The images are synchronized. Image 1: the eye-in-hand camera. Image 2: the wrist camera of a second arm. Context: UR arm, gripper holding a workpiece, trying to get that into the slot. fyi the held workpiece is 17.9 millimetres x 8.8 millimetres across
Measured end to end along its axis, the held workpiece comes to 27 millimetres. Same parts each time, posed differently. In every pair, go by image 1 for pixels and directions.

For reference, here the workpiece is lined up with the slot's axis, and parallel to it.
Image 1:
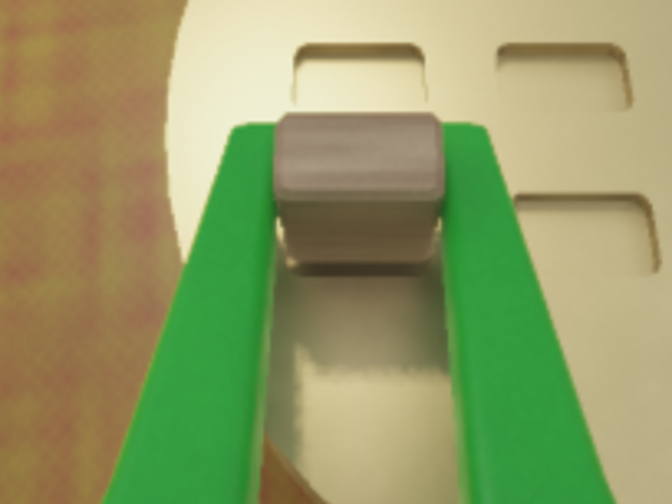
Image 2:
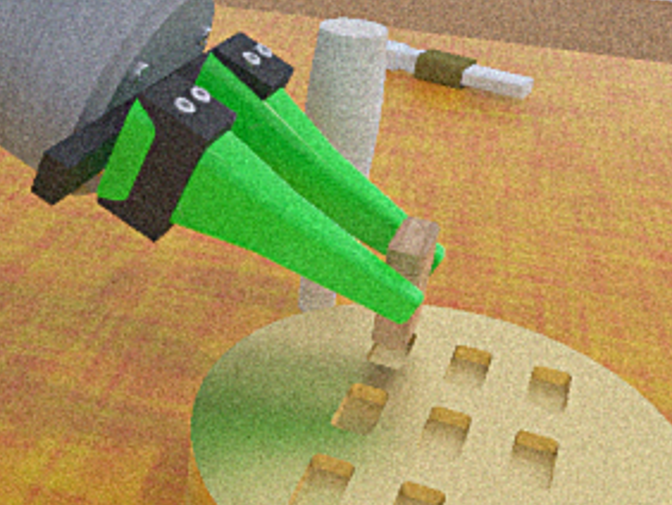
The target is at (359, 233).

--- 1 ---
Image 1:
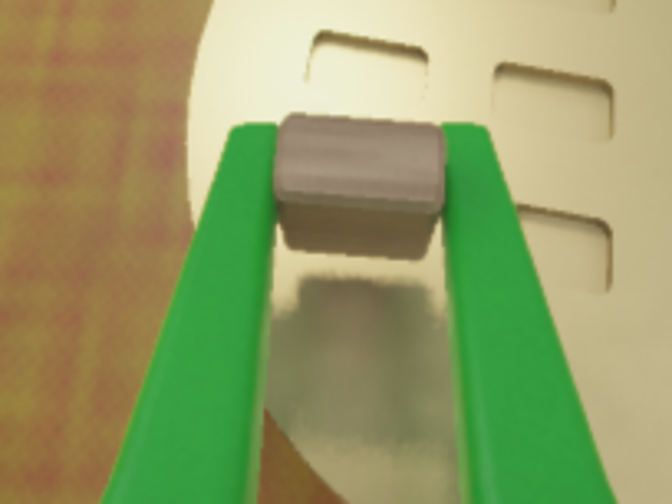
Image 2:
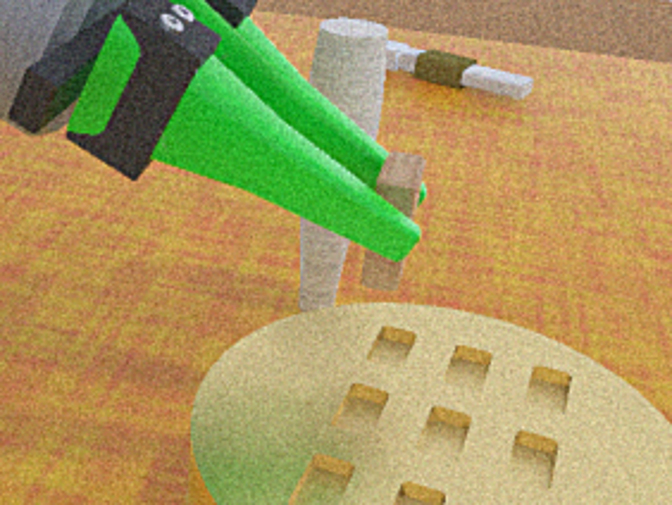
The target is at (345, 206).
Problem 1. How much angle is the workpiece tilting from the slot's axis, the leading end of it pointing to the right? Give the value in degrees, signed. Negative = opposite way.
0
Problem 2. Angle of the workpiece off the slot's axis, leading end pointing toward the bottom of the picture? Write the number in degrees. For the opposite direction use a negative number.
0
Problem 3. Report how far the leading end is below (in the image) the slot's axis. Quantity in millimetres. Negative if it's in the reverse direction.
5.6
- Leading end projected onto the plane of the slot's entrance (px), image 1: (355, 251)
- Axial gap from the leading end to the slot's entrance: 20.6 mm

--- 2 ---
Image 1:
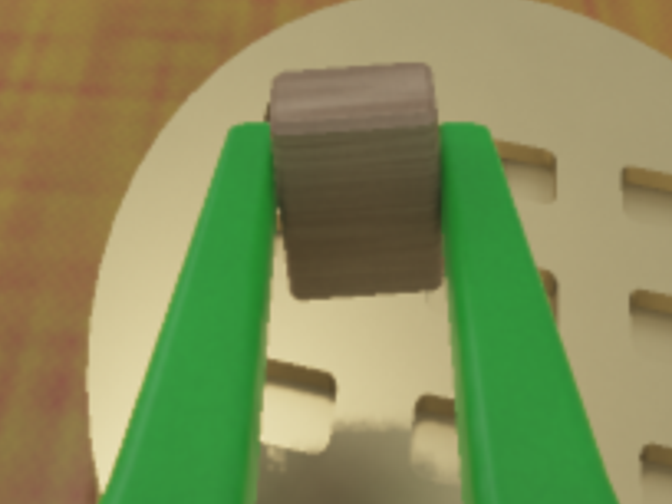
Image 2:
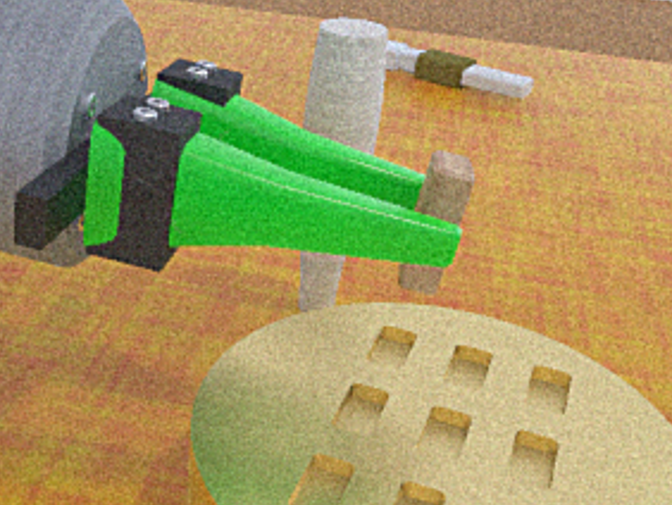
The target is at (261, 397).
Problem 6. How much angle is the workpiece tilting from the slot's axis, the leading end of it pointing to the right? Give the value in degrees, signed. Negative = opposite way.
8
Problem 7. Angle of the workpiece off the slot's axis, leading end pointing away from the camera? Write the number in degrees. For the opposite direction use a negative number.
-5
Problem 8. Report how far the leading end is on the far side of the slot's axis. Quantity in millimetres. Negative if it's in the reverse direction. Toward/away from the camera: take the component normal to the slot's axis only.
2.9
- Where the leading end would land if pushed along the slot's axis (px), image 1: (348, 383)
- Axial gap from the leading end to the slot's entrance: 25.8 mm

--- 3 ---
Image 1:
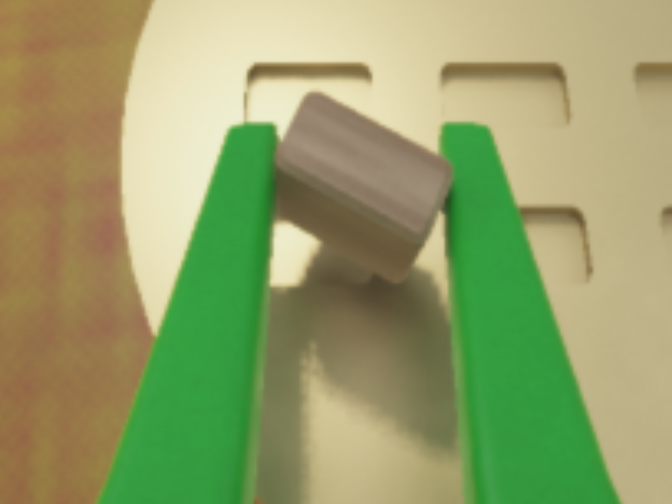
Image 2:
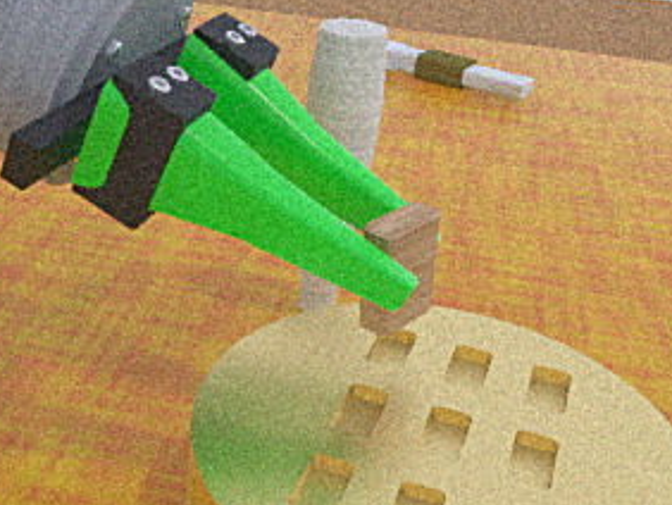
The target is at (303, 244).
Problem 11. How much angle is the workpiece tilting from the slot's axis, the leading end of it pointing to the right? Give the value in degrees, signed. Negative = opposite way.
-3
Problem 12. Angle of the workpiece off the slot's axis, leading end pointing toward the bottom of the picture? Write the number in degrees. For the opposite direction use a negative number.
-5
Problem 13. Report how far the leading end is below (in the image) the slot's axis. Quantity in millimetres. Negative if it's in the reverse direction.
-0.2
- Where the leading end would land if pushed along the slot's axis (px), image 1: (351, 242)
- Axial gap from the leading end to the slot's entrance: 11.7 mm

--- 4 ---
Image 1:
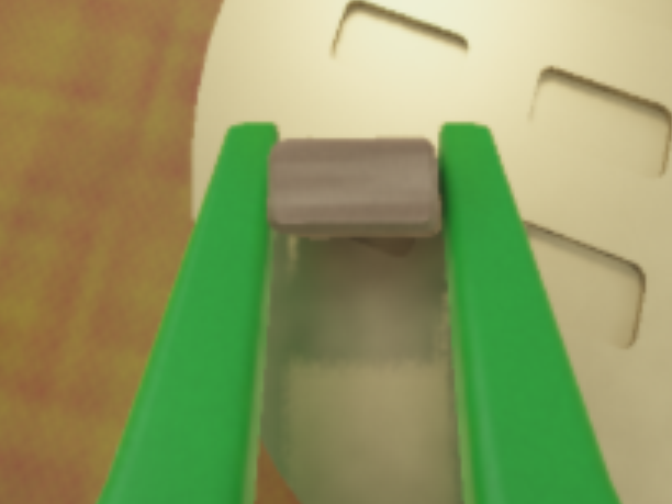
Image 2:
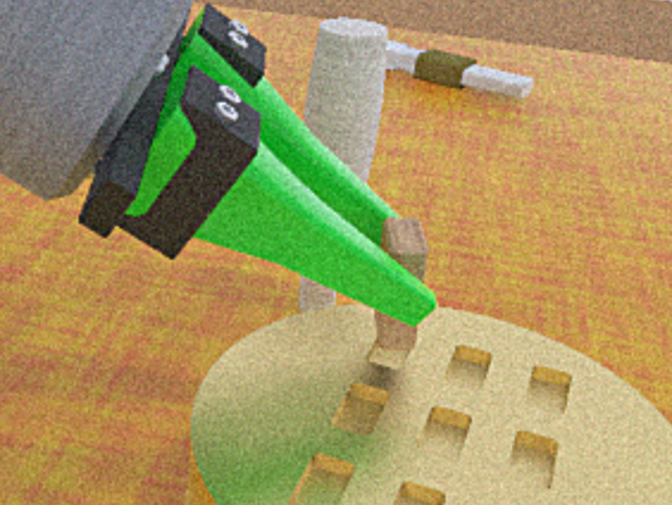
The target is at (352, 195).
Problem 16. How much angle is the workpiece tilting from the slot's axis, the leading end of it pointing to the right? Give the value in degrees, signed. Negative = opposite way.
1
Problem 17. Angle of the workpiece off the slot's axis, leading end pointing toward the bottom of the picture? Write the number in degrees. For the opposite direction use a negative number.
-4
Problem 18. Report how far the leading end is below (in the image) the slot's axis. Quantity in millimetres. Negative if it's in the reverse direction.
0.9
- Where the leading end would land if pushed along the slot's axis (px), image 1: (371, 202)
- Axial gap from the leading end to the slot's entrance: 5.6 mm

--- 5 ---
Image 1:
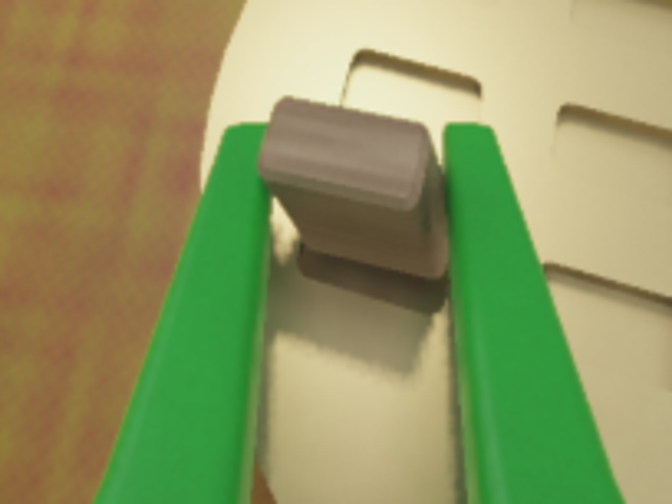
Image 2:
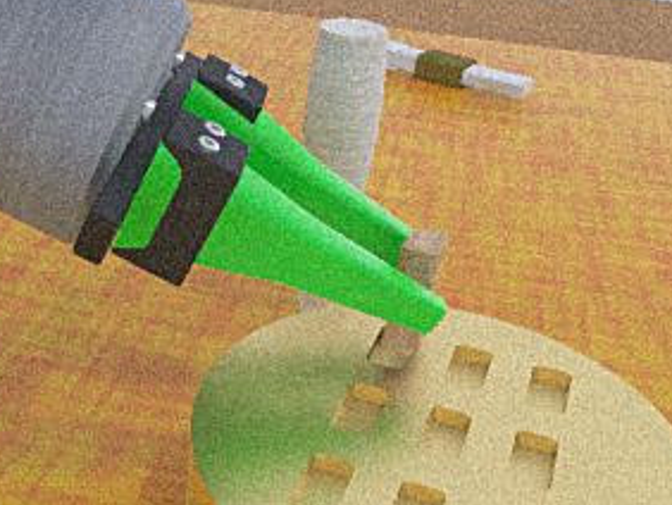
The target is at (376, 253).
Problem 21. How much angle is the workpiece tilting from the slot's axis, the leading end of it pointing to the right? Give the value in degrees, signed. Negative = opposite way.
9
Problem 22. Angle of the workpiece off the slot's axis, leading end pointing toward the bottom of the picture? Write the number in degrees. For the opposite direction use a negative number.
2
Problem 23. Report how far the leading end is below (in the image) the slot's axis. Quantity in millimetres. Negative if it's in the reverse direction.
-2.4
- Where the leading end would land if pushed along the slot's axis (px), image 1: (380, 231)
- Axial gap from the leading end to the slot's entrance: 2.2 mm
